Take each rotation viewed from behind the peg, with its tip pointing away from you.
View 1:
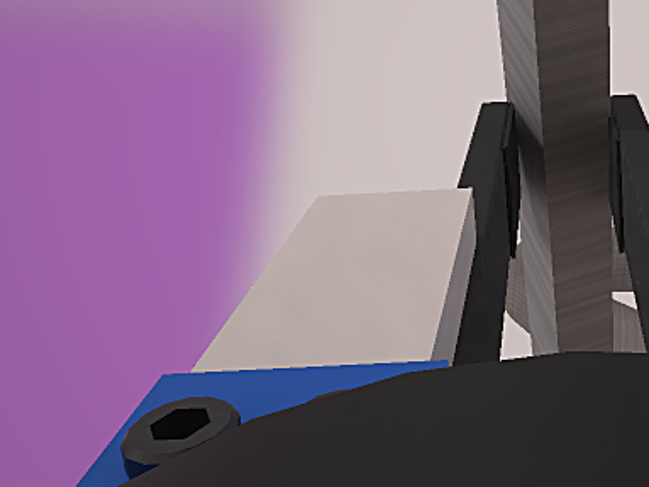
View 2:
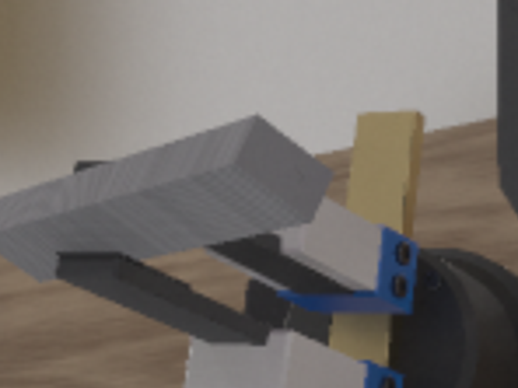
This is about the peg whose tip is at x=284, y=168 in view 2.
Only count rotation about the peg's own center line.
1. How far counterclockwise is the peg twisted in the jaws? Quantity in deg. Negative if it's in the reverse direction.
19
